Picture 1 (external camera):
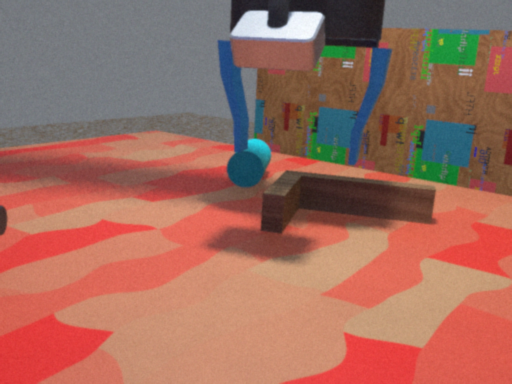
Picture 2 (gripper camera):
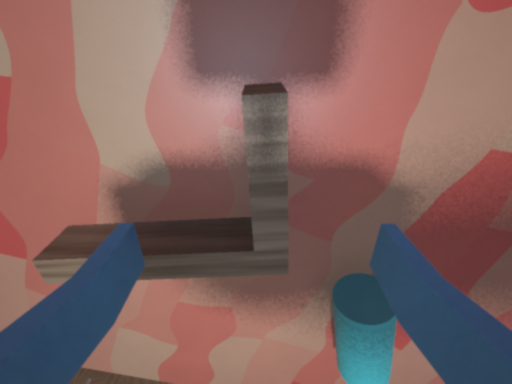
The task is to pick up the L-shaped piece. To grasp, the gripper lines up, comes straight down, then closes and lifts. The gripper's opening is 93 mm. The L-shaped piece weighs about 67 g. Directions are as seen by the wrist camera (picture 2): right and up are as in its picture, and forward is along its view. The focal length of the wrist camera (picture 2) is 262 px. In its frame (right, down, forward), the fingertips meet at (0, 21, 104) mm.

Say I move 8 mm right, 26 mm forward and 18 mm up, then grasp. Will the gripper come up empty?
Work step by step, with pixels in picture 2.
Open fingertips: (180, 198) and (367, 198)
Their height above the table: 21 mm
Way in: clear.
The fingers overlap it by 10 mm from their tips.
Width at the pads: 17 mm
Once gripped, the pads press on it head-on.
Weight: about 67 g
Center of mass: (201, 223), 41 mm horizontally from the middle of where it's gripped
The pads can hold that.
Answer: No
